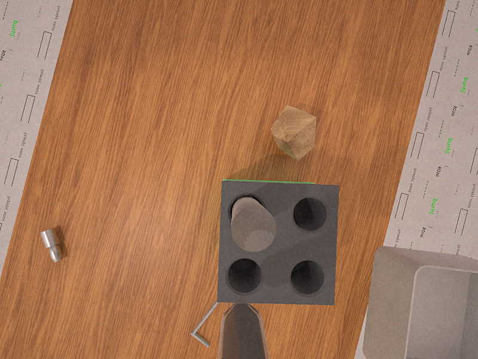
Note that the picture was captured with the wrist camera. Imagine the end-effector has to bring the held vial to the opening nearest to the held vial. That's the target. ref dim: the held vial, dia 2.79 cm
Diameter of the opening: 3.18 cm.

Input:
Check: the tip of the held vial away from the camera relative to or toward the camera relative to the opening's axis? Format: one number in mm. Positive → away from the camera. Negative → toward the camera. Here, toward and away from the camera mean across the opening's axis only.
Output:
7

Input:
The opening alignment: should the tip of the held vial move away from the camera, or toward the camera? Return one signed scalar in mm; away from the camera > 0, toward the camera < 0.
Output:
-7

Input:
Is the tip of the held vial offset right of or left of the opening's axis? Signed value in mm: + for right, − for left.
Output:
-5

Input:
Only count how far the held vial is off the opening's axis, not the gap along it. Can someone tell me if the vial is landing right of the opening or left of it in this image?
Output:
It's landing left of it.
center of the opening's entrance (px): [244, 276]
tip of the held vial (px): [240, 302]
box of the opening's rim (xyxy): [227, 259, 261, 293]
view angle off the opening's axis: 24 degrees
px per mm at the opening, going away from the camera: 1.1
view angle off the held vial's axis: 30 degrees
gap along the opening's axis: 29 mm
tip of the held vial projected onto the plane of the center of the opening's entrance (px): [239, 284]
